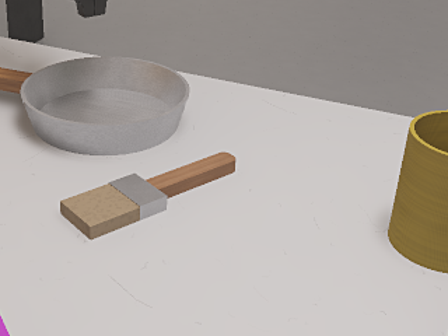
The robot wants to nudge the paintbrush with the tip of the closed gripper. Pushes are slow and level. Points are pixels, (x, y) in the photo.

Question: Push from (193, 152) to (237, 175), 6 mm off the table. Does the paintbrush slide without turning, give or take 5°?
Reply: No
